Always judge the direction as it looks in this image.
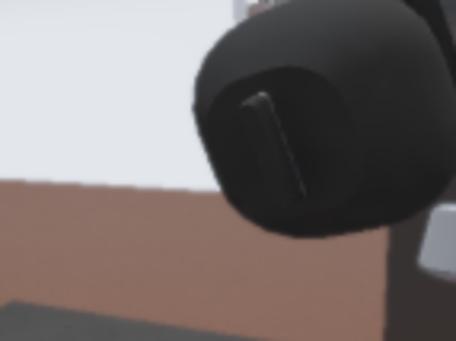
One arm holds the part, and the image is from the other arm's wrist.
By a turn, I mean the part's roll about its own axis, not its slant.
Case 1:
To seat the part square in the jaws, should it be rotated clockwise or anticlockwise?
Clockwise
